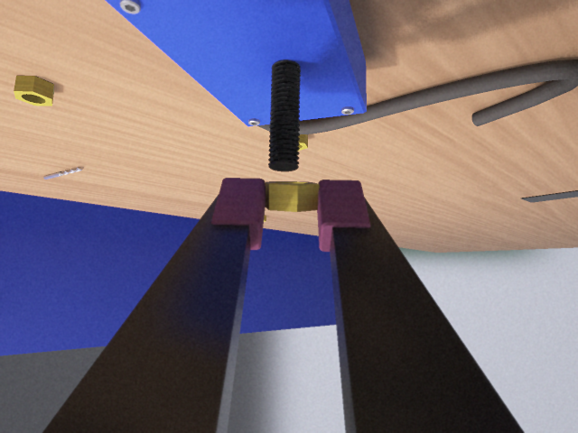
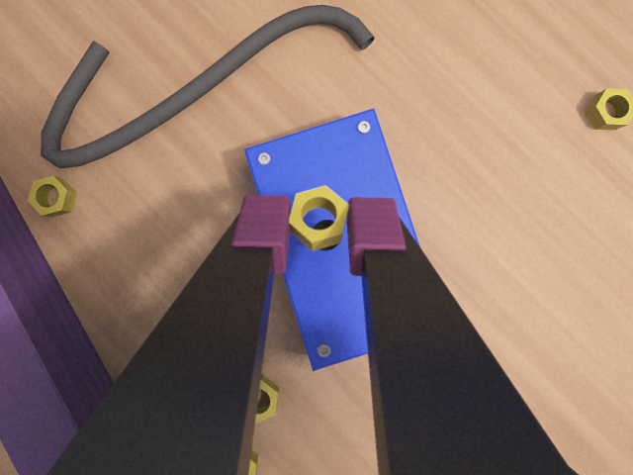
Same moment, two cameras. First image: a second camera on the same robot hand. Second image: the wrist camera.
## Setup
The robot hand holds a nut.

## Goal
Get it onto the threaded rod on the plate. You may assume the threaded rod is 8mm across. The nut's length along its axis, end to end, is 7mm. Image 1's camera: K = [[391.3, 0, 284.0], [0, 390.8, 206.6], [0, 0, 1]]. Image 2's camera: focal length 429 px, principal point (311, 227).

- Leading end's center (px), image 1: (291, 182)
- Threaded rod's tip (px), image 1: (283, 167)
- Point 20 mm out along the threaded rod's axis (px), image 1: (281, 246)
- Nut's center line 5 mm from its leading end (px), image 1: (291, 201)
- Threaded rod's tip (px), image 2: (326, 234)
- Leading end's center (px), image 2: (318, 223)
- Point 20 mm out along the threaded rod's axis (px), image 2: (328, 230)
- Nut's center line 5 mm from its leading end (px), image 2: (318, 216)
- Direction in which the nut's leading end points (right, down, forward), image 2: [0.01, 0.35, 0.94]
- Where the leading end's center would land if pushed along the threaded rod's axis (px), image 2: (318, 224)
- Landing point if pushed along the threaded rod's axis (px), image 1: (291, 170)
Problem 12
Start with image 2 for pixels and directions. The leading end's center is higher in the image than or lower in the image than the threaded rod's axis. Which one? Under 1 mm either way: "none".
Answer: Higher
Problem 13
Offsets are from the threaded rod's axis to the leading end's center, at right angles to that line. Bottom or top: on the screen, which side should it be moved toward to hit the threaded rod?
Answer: bottom
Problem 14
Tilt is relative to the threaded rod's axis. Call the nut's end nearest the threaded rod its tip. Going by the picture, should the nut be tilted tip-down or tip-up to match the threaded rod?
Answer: tip-up
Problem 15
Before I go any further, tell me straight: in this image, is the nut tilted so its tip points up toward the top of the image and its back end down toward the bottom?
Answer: No
